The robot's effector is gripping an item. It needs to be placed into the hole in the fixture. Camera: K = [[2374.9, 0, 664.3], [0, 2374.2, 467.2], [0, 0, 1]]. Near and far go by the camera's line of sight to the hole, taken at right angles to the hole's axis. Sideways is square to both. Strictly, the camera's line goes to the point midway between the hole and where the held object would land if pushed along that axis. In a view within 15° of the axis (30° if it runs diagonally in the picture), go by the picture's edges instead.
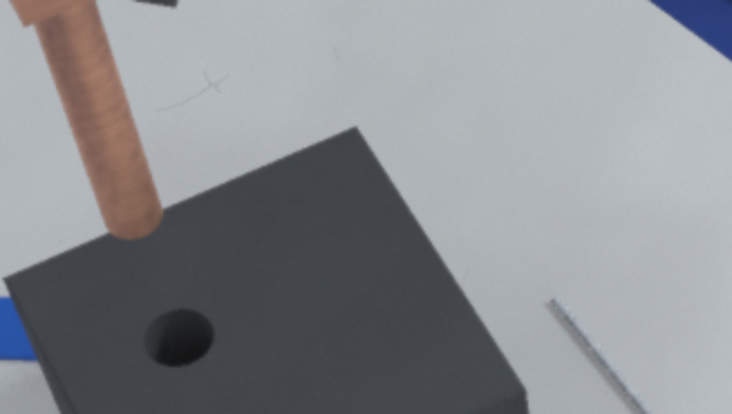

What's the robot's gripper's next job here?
It's lined up and straight, so slide it straight in.
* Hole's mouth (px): [179, 337]
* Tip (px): [133, 215]
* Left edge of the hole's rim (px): [144, 348]
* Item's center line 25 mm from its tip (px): [102, 123]
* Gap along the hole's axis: 39 mm
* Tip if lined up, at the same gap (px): [137, 211]
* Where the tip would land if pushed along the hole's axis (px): [175, 341]
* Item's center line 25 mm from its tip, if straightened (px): [102, 123]
